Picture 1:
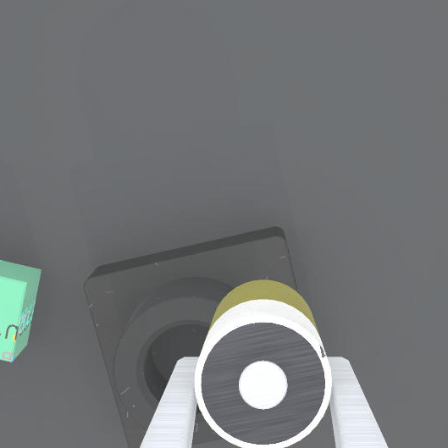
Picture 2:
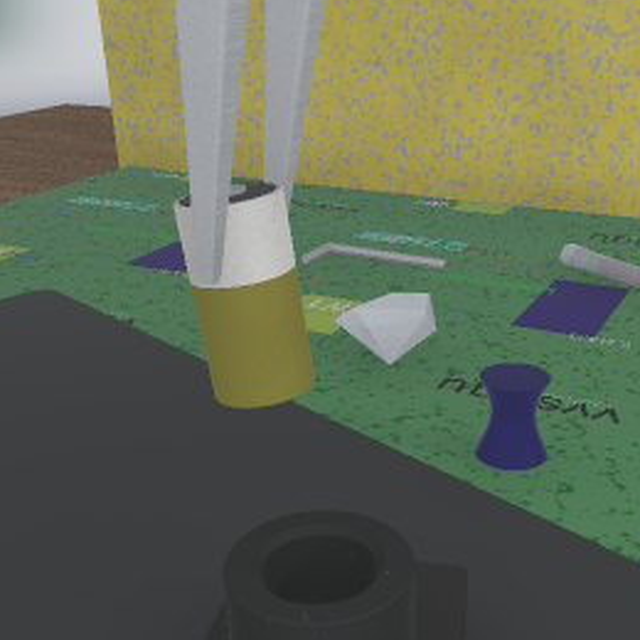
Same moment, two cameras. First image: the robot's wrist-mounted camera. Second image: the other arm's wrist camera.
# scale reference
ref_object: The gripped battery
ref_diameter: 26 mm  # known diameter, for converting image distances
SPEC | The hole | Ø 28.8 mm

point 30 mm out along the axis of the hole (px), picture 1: (180, 414)
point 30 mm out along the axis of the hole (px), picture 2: (313, 454)
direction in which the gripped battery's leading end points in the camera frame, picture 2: [0.13, 0.91, 0.39]
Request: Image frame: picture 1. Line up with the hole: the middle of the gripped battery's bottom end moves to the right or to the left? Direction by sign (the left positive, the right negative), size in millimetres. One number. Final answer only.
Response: 18
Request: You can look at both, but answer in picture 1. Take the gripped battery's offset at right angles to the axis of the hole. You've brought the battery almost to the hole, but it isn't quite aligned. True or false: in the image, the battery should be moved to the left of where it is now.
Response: True
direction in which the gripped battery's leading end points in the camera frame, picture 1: [0.01, -0.07, 1.00]
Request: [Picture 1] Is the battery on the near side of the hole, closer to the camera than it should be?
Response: Yes
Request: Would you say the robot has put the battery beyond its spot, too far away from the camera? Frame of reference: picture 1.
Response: No
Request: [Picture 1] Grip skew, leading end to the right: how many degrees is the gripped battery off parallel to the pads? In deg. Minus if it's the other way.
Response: 0
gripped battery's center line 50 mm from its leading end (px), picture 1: (263, 383)
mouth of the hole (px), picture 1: (190, 372)
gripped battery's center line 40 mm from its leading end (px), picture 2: (235, 235)
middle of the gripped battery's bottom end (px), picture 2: (265, 387)
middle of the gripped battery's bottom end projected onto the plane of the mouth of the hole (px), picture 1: (262, 294)
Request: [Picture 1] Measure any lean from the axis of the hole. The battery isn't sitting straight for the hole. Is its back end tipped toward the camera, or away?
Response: Toward
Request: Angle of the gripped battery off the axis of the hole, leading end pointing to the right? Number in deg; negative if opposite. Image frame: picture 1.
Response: 1
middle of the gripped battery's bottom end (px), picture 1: (263, 330)
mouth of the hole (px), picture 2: (319, 561)
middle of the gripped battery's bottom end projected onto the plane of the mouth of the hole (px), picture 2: (273, 498)
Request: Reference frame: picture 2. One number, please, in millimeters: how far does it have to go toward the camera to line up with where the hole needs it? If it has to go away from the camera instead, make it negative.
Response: +31 mm
